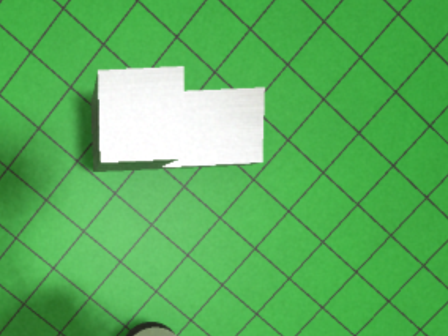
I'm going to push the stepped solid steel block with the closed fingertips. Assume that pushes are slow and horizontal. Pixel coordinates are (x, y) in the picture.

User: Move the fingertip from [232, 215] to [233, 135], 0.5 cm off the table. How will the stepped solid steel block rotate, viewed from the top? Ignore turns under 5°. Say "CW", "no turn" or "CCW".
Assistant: CCW
